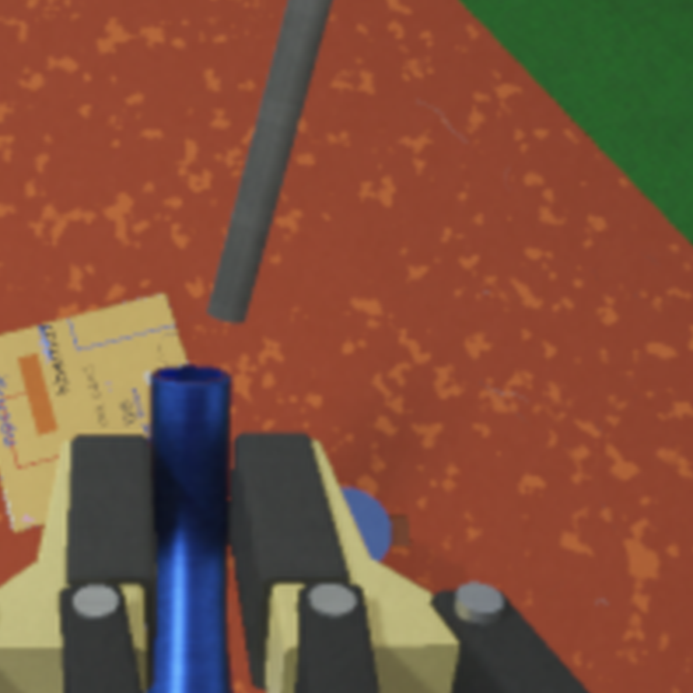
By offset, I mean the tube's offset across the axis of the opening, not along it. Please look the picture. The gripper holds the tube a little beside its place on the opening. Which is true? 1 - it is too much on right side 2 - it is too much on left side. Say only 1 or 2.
1
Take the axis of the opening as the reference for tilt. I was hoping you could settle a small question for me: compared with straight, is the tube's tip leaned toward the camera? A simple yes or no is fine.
No
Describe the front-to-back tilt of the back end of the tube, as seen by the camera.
Leaning toward the camera
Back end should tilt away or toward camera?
away
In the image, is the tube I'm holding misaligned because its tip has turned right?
No
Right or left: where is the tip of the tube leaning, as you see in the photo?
left
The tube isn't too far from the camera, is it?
Yes, it is.
